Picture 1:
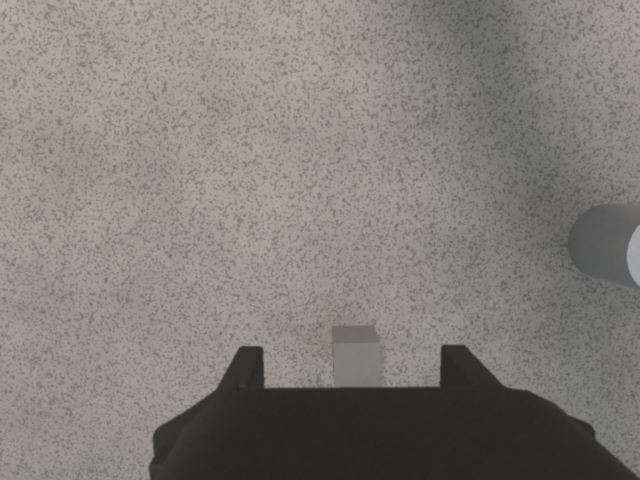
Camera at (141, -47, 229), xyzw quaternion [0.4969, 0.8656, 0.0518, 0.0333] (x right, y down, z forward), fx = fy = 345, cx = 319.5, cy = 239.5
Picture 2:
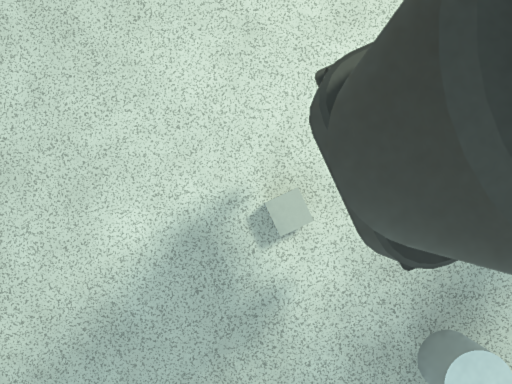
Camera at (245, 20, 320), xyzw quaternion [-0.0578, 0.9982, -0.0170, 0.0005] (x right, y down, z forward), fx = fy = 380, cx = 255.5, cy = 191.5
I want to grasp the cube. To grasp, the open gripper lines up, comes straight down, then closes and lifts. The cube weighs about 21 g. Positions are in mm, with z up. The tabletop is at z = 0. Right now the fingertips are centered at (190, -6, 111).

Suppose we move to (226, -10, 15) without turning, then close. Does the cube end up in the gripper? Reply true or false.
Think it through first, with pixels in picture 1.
Open fingertips: (256, 340) and (354, 339)
Their height above the table: 15 mm
Way in: a finger hits the cube at (358, 363).
Answer: false

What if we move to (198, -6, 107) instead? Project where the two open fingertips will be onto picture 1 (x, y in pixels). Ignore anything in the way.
(254, 386) and (423, 385)

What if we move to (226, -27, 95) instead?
(186, 400) and (337, 399)
